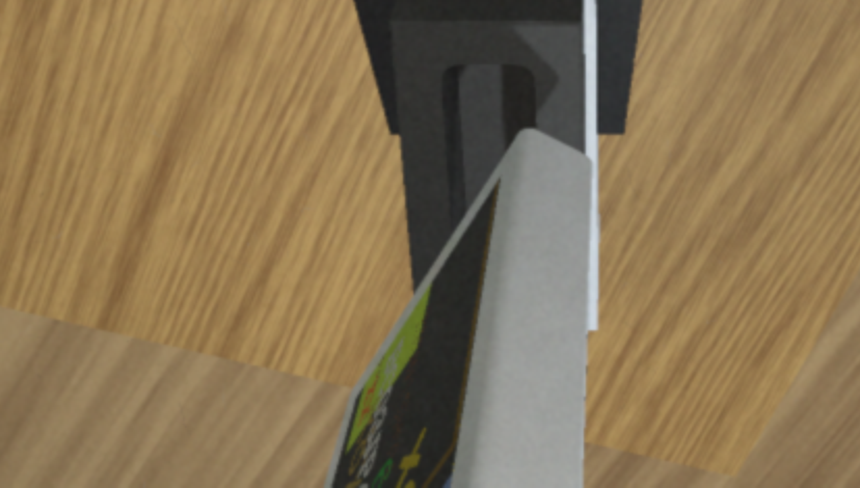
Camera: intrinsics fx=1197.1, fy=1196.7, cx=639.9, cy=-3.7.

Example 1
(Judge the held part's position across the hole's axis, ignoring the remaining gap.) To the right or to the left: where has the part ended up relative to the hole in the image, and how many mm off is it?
To the left, 3 mm
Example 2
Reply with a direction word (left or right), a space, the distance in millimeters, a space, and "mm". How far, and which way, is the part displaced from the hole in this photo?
left 3 mm
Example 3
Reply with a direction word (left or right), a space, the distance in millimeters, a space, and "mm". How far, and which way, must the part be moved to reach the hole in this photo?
right 3 mm
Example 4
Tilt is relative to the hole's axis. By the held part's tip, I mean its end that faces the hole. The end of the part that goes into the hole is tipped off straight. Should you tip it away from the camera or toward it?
toward
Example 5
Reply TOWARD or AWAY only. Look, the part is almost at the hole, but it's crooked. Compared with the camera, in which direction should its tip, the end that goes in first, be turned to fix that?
TOWARD
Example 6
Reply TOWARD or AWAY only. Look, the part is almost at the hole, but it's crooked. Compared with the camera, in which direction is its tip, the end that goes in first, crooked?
AWAY
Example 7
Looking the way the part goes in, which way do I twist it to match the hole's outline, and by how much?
Counterclockwise, 31°
